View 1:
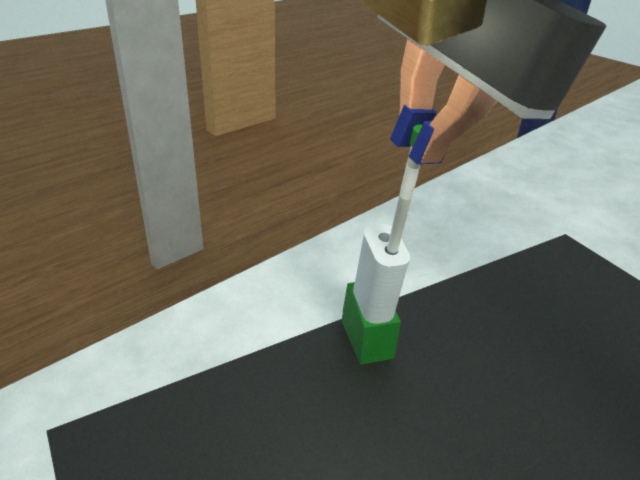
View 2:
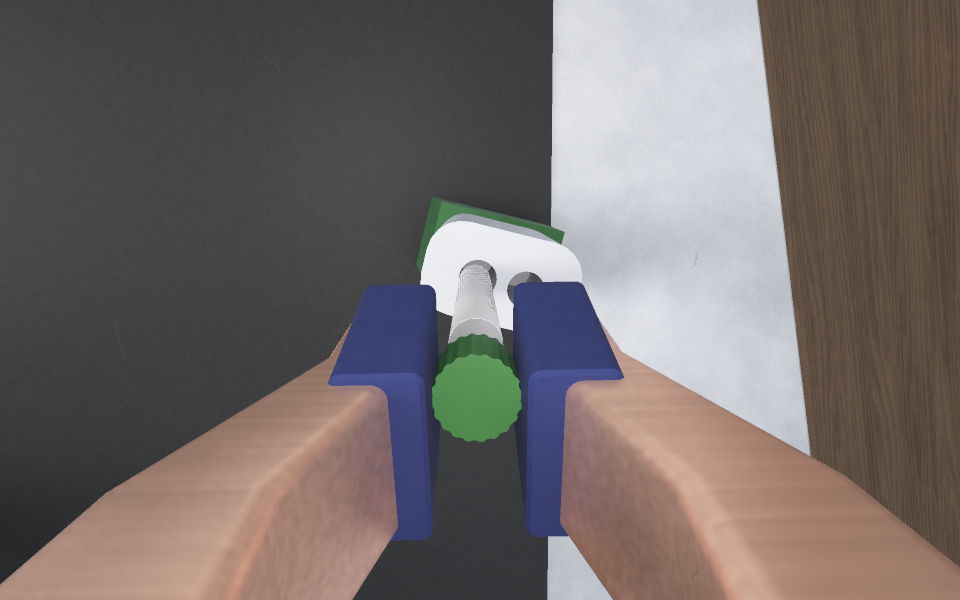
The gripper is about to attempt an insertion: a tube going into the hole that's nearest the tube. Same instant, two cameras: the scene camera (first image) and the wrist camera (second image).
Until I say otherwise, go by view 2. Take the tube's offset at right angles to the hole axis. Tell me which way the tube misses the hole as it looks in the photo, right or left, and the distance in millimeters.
Left, 0.9 millimeters
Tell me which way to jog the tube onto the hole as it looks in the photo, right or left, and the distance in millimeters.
Right, 0.9 millimeters
